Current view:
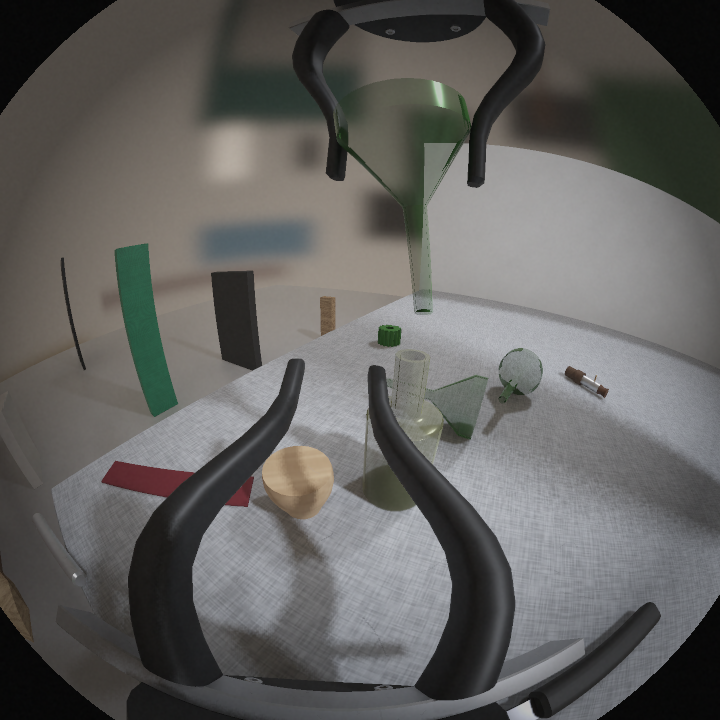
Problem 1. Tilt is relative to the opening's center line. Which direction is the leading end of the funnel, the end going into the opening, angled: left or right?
right
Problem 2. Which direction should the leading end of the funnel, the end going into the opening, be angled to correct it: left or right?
left
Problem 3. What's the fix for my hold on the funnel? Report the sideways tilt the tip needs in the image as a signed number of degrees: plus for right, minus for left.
-8°
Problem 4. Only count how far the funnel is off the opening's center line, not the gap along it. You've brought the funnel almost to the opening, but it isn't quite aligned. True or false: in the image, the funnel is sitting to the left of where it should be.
False
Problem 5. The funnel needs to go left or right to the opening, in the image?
Left
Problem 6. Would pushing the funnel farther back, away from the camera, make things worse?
No
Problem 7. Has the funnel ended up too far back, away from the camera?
No
